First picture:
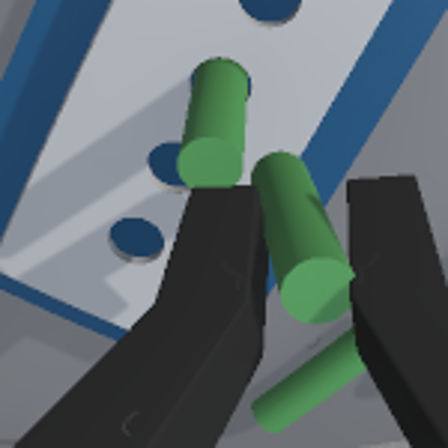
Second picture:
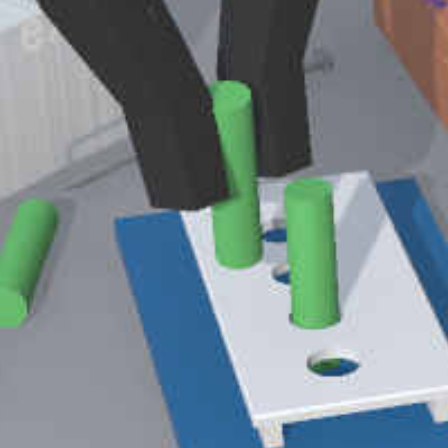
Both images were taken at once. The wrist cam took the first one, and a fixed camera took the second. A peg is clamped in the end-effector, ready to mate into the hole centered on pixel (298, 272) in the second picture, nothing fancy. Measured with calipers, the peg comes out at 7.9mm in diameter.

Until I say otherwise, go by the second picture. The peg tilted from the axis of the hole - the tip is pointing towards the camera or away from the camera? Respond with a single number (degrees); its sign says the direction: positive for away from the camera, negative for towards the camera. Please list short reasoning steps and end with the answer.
If it were straight, the peg would be seen about 61° from end-on
It's seen about 50° from end-on
Its back end leans 61 - 50 = 11° towards the camera, so its tip points away from the camera
So: 11

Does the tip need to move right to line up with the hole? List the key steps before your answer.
Tip at (239, 253), hole at (298, 272)
Gap along the axis ≈ 11.5 mm
Pushed straight in, it lands at (244, 314)
Its miss has a component of 57.0 px left
Scale that way ≈ 6.0 px/mm
Offset = 57.0 / 6.0 = 9.5 mm
So: yes

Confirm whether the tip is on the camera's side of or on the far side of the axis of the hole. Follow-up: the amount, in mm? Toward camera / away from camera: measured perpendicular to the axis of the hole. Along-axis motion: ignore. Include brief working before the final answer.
The second picture: tip at (239, 253), hole at (298, 272)
The first picture: tip at (279, 178), hole at (175, 167)
Let g be the gap along the axis, d the offset away from the second picture's camera, and s the offset to the right in the second picture
s ≈ -9.5 mm
In the second picture it looks 3.6 mm out along the axis: 0.87 g + 0.49 d + 0.01 s = 3.6
In the first picture it looks -1.3 mm out along the axis: 0.5 g + 0.8 d - 0.35 s = -1.3
Solving: g = 11.6 mm, d = -13.0 mm
So: 13.0 mm to the camera's side
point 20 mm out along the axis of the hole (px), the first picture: (161, 241)
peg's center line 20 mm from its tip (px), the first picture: (301, 241)
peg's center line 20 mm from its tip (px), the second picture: (231, 157)
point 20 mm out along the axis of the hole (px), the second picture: (291, 167)
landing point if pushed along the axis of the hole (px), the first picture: (278, 139)

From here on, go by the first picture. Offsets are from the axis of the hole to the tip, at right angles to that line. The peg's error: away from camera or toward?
Toward the camera.

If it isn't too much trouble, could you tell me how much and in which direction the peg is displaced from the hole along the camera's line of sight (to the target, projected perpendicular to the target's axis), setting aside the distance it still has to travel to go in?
6.5 mm toward the camera
